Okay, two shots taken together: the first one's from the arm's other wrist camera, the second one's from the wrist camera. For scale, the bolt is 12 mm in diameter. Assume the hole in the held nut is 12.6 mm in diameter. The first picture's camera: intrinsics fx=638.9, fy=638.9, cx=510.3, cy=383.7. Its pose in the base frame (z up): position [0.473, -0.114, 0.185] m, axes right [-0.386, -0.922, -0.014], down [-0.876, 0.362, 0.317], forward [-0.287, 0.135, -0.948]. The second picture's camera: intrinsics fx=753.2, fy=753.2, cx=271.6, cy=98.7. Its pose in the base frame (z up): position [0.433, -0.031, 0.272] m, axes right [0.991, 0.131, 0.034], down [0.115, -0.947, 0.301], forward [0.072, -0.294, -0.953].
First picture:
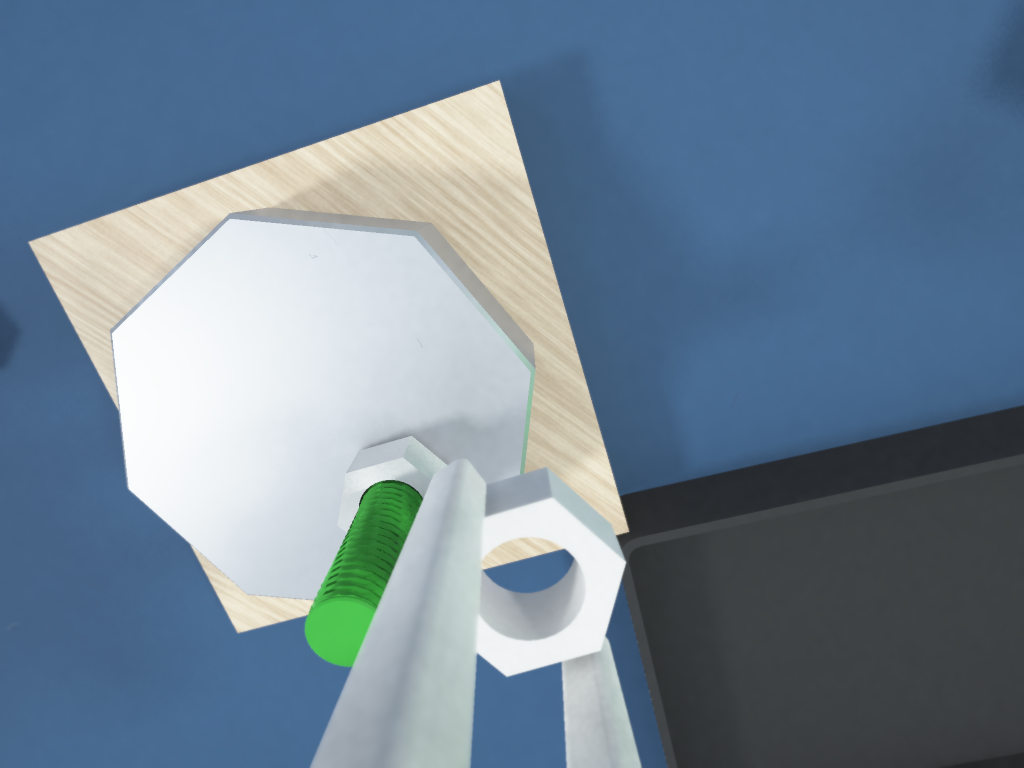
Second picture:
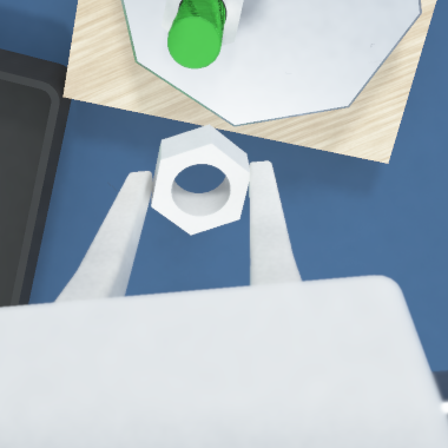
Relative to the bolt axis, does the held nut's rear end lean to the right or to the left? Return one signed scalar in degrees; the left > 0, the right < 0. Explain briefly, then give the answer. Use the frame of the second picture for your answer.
Leading end at (199, 168)
10 mm back along its center line: (201, 189)
If it were straight, that would be at (196, 186)
The difference has a component of 4.8 px to the right
At about 4.73 px/mm, that's 4.8 / 4.73 = 1.0 mm
Its rear end leans asin(1.0 / 10) = 6° that way, so its leading end points to the left
Answer: -6
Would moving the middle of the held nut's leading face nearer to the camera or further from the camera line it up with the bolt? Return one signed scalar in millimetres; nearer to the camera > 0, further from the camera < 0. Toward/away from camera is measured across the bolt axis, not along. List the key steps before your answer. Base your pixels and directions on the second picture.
The second picture: leading end at (199, 168), bolt at (193, 43)
The first picture: leading end at (526, 547), bolt at (346, 634)
Let g be the gap along the axis, d the offset away from the second picture's camera, and s the offset to the right in the second picture
s ≈ 6.4 mm
In the second picture it looks 26.6 mm out along the axis: 0.24 g + 0.97 d - 0.08 s = 26.6
In the first picture it looks -15.8 mm out along the axis: 0.67 g - 0.47 d - 0.57 s = -15.8
Solving: g = 1.3 mm, d = 27.6 mm
Answer: 27.6
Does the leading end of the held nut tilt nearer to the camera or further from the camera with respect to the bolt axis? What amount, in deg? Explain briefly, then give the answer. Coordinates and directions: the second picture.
Leading end at (199, 168)
10 mm back along its center line: (201, 189)
If it were straight, that would be at (196, 186)
The difference has a component of 2.4 px further from the camera
At about 4.34 px/mm, that's 2.4 / 4.34 = 0.6 mm
Its rear end leans asin(0.6 / 10) = 3° that way, so its leading end points nearer to the camera
Answer: Nearer, 3 deg
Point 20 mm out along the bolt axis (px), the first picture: (297, 763)
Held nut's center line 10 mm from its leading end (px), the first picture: (528, 589)
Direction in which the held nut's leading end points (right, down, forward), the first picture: [-0.01, -0.21, 0.98]
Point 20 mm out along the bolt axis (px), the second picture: (187, 67)
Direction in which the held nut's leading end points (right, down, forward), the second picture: [-0.12, -0.37, 0.92]
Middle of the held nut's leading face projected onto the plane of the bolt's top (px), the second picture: (199, 166)
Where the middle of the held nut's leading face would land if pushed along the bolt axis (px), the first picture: (526, 541)
